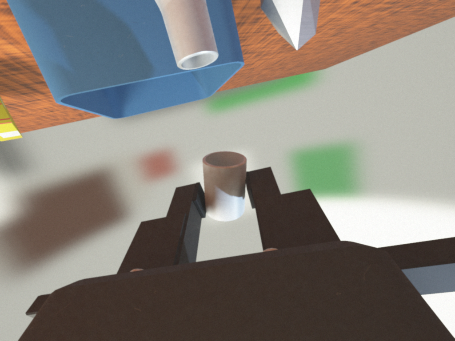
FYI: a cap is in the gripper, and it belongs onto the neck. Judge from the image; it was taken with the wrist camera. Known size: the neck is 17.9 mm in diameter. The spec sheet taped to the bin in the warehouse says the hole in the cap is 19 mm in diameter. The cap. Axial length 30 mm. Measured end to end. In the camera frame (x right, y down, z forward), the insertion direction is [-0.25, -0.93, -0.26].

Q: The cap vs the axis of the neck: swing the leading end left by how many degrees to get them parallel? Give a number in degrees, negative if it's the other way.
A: 13.3

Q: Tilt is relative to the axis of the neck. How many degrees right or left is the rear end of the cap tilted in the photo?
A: 13.3° left.

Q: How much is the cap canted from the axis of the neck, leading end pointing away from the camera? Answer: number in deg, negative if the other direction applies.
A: -11.0

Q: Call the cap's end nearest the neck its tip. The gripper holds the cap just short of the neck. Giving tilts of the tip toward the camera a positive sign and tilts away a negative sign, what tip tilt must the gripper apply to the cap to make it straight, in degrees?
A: -11.0°

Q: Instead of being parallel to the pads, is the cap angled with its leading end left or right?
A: Right

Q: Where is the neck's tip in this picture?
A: (198, 61)

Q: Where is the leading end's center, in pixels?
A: (224, 158)

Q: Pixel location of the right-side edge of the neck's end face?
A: (218, 56)

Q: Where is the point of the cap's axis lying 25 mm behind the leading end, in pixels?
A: (225, 200)

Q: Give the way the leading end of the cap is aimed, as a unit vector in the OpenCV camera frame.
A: [-0.01, -0.90, -0.43]

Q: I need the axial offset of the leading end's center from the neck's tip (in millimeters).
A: 43.4 mm

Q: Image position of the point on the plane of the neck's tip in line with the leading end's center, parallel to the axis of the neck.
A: (198, 62)
